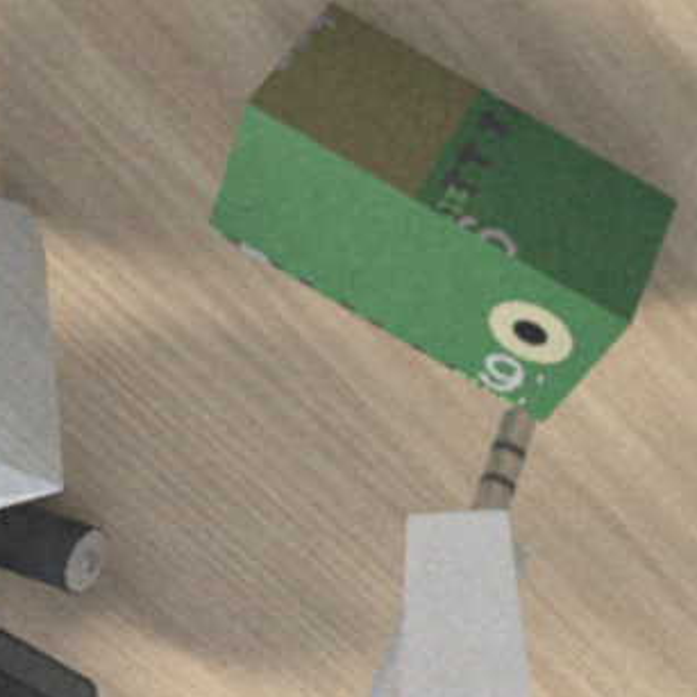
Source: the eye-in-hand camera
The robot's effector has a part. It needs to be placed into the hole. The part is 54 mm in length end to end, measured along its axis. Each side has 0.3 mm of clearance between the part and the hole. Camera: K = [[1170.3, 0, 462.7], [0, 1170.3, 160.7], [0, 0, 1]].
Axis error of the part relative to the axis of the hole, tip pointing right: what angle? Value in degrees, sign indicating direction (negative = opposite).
-5

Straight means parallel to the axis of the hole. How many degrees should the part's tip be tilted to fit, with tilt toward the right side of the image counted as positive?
5°

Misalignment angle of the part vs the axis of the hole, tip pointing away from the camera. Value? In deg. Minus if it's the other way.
-3

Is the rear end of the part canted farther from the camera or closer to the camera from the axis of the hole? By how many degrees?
Farther, 3°

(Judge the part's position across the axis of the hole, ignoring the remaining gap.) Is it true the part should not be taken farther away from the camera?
Yes

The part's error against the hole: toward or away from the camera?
Away

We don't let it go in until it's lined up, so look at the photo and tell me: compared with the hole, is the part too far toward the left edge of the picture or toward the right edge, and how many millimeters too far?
Toward the right edge, 2.5 mm
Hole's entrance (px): (530, 332)
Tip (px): (521, 414)
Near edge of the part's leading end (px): (523, 408)
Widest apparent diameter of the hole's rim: 39 px
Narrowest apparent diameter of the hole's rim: 23 px
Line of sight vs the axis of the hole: 53°
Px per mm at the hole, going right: 9.7
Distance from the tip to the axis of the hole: 2.6 mm
